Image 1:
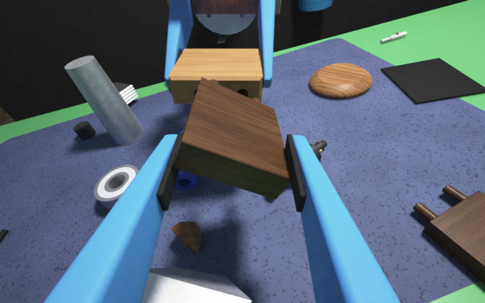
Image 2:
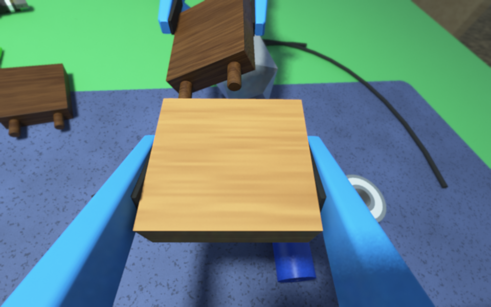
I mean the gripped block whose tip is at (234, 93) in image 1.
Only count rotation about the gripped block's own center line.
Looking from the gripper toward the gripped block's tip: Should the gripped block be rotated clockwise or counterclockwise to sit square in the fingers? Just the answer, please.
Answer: Counterclockwise
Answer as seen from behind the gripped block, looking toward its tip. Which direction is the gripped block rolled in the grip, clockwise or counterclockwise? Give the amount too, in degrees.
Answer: Clockwise, 25 degrees
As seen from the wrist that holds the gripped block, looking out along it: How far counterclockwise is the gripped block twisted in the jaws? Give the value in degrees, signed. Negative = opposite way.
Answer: -25
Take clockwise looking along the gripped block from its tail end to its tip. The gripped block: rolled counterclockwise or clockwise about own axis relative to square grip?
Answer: Clockwise
